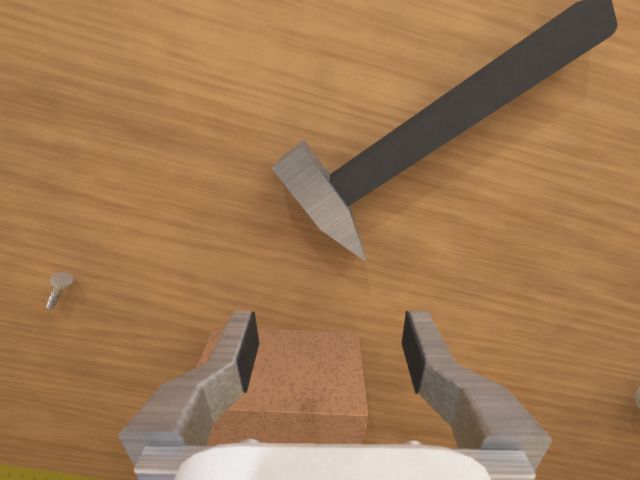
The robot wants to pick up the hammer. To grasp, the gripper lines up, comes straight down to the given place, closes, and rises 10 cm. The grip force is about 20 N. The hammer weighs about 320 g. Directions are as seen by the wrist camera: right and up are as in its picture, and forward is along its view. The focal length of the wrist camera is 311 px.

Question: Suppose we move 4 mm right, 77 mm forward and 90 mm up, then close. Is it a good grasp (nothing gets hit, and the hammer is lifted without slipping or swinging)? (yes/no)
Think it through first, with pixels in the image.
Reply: Open fingertips: (288, 149) and (377, 148)
Their height above the table: 11 mm
Way in: a finger hits the hammer at (286, 166).
Answer: no

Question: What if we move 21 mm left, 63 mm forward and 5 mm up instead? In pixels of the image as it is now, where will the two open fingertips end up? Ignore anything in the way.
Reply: (243, 289) and (338, 288)

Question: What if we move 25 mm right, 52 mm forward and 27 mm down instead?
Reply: (322, 350) and (423, 350)

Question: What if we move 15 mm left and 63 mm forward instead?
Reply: (253, 297) and (348, 296)
